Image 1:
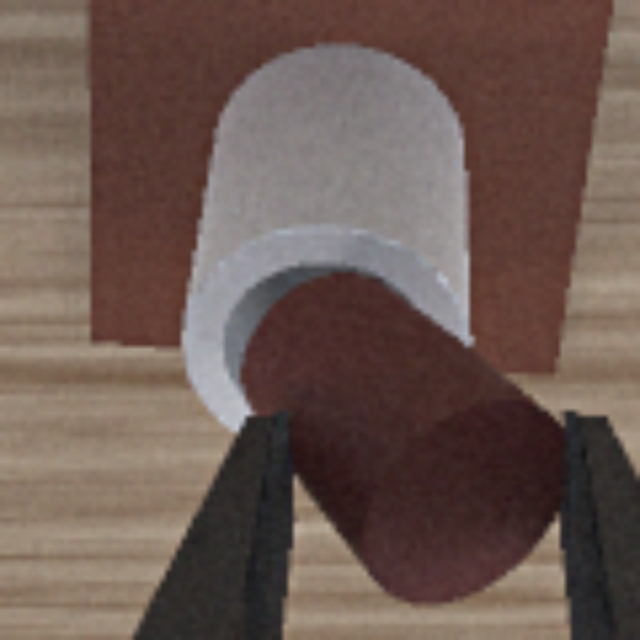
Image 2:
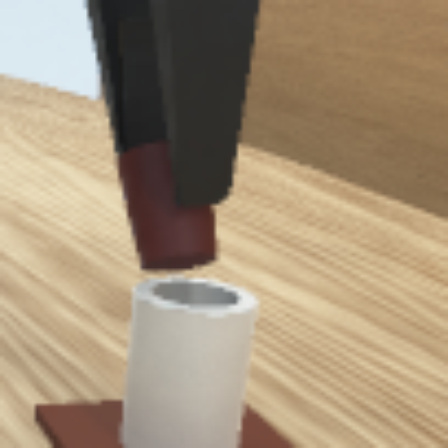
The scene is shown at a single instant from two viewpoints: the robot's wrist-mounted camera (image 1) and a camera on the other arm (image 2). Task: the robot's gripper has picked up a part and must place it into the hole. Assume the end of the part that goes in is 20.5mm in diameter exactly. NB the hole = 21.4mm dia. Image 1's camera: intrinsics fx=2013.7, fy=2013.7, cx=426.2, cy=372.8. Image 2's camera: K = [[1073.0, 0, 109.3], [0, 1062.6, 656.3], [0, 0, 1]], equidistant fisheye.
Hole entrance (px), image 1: (326, 350)
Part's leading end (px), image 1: (323, 353)
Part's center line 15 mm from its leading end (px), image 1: (399, 432)
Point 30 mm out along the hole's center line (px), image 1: (313, 540)
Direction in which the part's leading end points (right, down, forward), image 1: [-0.51, -0.50, 0.70]
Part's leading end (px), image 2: (179, 263)
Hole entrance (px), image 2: (195, 293)
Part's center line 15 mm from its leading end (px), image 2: (169, 203)
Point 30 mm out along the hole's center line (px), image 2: (209, 173)
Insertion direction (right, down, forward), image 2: [-0.07, 0.81, 0.59]
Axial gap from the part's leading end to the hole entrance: 7.8 mm
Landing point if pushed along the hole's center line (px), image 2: (176, 294)
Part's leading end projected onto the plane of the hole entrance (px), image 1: (326, 309)

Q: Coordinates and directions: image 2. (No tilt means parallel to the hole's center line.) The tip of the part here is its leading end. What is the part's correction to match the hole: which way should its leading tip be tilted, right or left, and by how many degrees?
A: Left, 15 degrees

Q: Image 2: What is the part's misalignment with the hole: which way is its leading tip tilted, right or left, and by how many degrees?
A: Right, 15 degrees

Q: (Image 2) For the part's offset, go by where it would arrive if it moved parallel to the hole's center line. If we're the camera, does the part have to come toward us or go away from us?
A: away from us

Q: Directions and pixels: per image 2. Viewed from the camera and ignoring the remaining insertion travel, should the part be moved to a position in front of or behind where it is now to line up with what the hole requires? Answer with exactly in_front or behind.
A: behind

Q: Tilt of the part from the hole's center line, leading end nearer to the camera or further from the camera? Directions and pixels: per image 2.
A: Nearer

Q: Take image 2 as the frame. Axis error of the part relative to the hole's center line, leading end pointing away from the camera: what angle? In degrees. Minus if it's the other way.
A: -27

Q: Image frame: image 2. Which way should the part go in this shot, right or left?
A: It should go right.

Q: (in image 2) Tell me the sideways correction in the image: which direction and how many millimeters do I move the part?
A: Right, 4.6 mm

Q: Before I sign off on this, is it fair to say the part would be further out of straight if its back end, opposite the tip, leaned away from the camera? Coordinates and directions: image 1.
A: No

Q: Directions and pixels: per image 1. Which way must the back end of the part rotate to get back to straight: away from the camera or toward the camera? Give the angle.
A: Away from the camera, 3°

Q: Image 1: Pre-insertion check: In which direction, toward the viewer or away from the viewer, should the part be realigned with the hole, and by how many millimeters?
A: Away from the viewer, 5.1 mm

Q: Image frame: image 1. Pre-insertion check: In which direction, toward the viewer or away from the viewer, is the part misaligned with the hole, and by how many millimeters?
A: Toward the viewer, 5.1 mm
